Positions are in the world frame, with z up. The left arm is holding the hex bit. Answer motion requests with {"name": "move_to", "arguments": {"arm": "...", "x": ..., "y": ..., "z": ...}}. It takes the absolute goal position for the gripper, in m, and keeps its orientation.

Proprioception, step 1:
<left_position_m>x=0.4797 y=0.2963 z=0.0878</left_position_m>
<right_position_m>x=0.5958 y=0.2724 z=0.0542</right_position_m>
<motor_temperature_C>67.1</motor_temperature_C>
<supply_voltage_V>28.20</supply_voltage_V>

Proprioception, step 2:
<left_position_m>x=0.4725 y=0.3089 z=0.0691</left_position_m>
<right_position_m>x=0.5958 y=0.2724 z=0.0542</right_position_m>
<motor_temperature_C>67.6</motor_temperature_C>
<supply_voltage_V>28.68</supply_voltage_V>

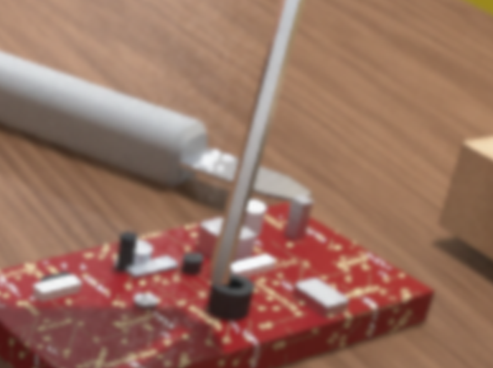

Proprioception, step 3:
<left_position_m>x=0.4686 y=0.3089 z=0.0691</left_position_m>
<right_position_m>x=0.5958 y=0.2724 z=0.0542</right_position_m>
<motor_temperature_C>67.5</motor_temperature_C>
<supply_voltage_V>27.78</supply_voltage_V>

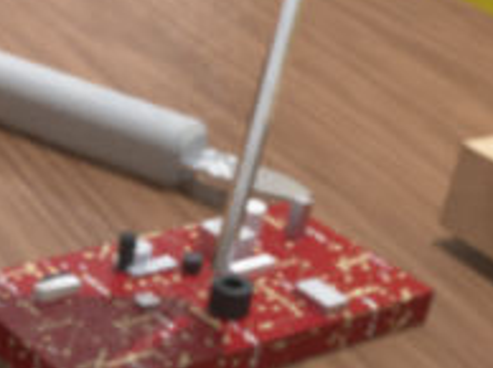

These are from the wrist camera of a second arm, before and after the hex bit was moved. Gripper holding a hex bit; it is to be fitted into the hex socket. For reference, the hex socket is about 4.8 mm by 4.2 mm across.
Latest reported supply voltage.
27.78 V
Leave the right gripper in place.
{"name": "move_to", "arguments": {"arm": "right", "x": 0.5958, "y": 0.2724, "z": 0.0542}}
